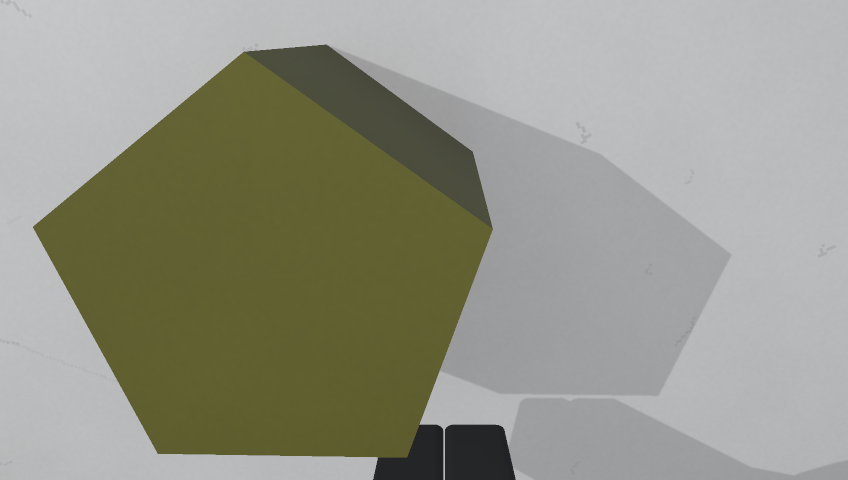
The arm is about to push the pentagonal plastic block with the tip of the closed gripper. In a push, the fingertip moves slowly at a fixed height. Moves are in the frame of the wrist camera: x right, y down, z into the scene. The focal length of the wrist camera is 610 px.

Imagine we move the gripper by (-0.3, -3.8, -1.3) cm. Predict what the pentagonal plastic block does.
It slides, and turns counterclockwise by about 40° (seen from above).

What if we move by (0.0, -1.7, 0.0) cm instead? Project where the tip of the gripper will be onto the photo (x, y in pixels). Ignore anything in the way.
(444, 356)

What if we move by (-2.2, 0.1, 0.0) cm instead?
(301, 470)
